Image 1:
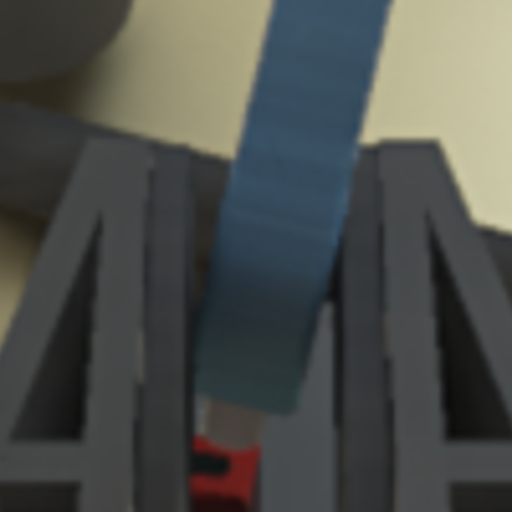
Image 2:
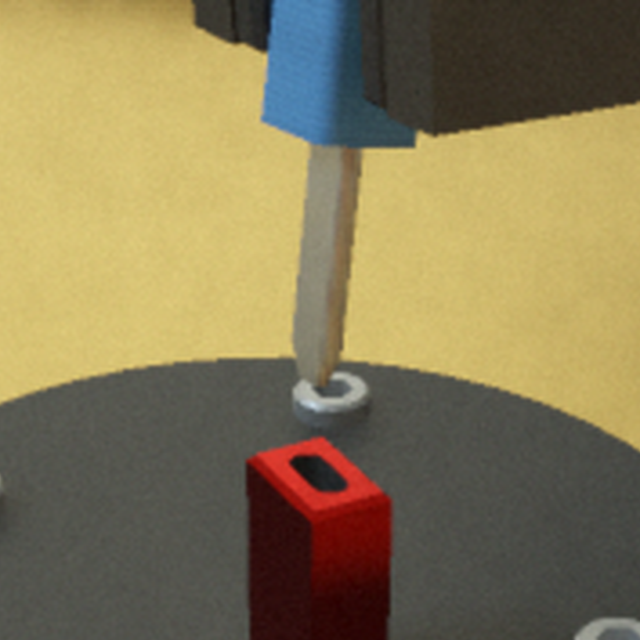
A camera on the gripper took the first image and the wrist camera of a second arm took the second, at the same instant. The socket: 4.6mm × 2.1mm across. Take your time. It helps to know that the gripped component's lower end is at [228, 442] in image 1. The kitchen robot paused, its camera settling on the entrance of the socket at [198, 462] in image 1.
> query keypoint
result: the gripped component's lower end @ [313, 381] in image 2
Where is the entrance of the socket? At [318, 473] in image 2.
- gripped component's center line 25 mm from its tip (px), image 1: [269, 268]
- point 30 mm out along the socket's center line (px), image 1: [180, 159]
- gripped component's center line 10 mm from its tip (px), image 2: [332, 190]
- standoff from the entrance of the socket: 4.2 mm
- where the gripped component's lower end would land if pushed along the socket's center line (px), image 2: [312, 450]
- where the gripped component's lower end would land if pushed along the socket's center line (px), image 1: [230, 479]
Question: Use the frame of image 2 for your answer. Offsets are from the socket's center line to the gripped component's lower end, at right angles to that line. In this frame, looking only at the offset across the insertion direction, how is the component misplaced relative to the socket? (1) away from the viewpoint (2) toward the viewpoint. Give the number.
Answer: 1
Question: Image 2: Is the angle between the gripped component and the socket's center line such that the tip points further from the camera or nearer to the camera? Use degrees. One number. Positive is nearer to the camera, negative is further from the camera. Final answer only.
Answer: 13
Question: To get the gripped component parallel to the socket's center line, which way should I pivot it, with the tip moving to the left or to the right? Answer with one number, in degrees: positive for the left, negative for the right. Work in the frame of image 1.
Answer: -6
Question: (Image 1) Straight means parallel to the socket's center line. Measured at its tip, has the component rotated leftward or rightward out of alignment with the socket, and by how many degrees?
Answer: Leftward, 6°
